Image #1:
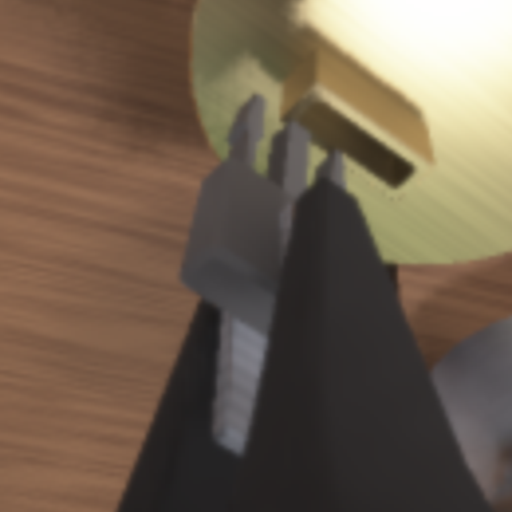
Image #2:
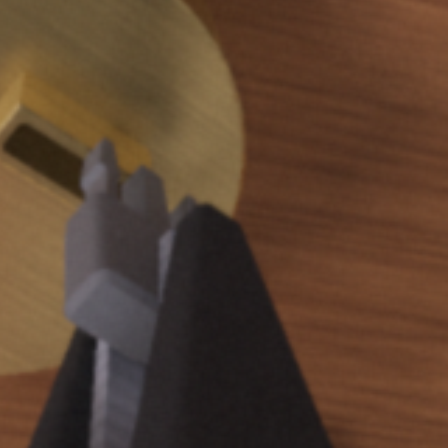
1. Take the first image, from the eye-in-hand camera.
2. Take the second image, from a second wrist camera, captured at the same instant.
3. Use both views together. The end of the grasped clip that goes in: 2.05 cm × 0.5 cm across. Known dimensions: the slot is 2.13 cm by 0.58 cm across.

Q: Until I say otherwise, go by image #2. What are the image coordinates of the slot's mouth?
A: (69, 171)
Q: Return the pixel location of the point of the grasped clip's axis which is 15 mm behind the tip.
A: (149, 236)
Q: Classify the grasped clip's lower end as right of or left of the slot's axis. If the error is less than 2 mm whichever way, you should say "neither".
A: Right
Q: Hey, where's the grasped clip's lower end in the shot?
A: (141, 180)
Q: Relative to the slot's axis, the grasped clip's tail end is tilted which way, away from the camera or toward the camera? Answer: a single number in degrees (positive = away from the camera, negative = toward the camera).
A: -1.7
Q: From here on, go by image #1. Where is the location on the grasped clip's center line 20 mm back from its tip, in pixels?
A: (281, 220)
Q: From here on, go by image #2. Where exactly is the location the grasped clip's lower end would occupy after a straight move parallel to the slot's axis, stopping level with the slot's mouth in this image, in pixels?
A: (141, 179)
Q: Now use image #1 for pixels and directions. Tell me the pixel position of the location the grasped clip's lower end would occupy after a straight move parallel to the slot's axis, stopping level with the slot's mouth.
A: (291, 132)
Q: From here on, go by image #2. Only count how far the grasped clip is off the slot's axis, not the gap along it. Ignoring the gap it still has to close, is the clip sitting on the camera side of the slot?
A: No
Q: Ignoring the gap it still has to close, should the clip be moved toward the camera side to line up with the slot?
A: Yes
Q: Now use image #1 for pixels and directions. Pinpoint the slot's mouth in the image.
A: (358, 145)
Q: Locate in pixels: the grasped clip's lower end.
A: (291, 133)
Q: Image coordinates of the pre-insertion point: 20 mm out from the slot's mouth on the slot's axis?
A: (363, 229)
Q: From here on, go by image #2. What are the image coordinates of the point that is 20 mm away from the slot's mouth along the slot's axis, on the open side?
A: (64, 252)
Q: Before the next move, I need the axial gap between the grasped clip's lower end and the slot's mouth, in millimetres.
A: 0.3
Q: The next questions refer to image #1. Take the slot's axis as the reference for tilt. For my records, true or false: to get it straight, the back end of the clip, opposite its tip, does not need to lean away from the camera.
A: True
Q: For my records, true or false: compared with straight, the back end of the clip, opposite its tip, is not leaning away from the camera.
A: False
